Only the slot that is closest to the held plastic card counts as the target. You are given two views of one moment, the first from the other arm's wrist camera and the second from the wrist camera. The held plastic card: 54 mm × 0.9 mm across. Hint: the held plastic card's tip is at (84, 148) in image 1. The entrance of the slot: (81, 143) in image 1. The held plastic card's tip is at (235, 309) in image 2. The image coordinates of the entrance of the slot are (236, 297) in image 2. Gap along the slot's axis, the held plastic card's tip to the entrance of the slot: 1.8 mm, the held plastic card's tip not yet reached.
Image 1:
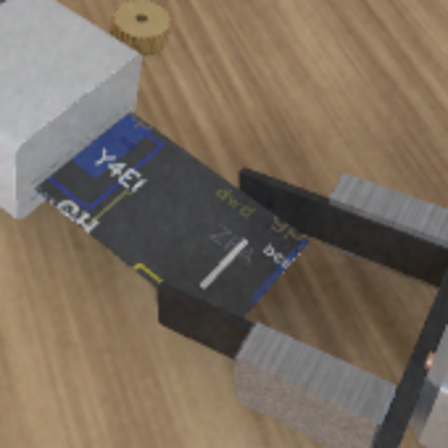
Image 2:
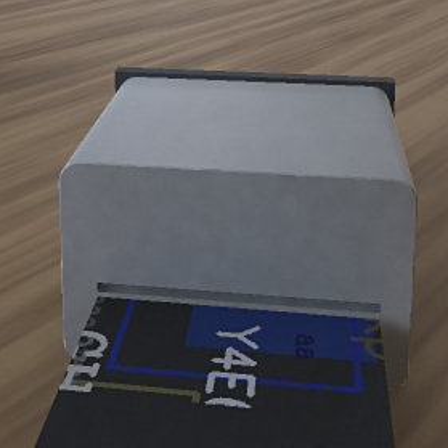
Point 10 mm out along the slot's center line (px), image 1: (101, 157)
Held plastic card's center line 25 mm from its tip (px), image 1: (134, 186)
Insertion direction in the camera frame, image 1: [-0.76, -0.54, 0.36]
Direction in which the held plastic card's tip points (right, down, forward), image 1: [-0.76, -0.57, 0.33]
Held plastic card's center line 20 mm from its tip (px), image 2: (224, 379)
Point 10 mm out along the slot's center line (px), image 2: (231, 327)
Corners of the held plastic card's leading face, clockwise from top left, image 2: (105, 296), (371, 318), (371, 322), (105, 300)
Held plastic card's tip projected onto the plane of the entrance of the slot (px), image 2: (236, 304)
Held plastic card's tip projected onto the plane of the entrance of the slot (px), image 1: (81, 145)
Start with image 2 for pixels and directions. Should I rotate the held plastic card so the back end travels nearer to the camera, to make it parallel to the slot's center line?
Yes
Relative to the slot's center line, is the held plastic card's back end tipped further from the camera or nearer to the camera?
Further
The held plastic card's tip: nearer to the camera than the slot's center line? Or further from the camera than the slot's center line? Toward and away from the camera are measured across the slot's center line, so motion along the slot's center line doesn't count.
Further
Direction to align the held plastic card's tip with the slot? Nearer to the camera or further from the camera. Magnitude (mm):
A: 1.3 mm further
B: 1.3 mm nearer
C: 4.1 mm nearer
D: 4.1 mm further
B
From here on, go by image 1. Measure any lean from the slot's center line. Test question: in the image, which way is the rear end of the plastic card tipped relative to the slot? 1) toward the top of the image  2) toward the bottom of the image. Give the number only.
2
